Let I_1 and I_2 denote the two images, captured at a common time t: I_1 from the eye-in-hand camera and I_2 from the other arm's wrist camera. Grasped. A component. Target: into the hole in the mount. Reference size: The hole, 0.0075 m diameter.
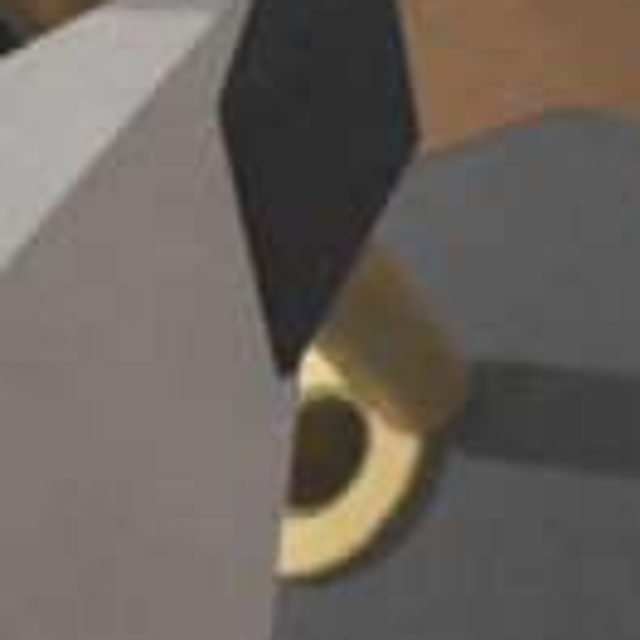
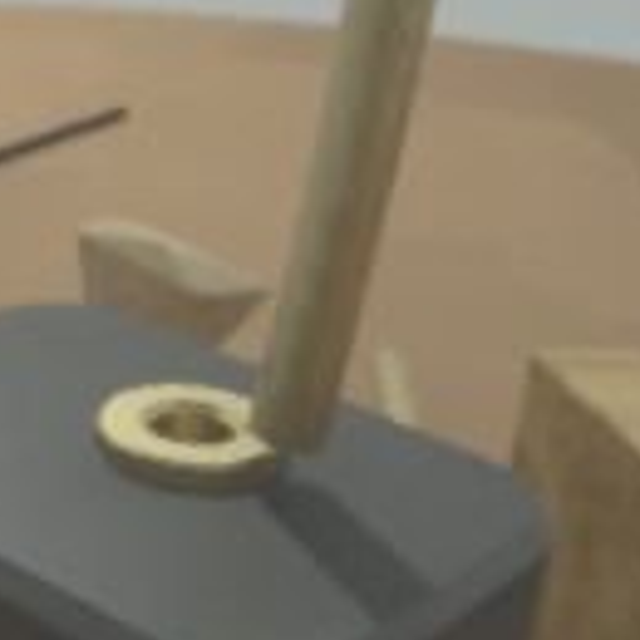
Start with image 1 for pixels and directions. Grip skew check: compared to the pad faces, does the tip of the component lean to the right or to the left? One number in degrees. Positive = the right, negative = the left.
-2
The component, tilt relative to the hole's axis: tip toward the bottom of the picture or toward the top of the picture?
Down
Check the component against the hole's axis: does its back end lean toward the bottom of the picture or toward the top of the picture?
Up
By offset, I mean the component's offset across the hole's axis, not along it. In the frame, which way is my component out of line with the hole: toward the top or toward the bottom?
top
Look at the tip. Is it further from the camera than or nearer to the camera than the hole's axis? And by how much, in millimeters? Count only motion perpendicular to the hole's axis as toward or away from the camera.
Nearer, 6.4 mm
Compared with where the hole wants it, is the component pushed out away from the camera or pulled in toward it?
Pulled in
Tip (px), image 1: [423, 387]
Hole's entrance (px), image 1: [312, 450]
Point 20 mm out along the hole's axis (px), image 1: [197, 408]
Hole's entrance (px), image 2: [192, 421]
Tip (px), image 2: [286, 435]
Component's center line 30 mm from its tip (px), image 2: [373, 75]
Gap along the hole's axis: 1.8 mm
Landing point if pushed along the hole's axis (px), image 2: [283, 455]
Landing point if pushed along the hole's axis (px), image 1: [430, 391]
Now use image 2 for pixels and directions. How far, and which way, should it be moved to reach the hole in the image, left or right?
7.9 mm left
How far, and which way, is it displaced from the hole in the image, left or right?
7.9 mm right
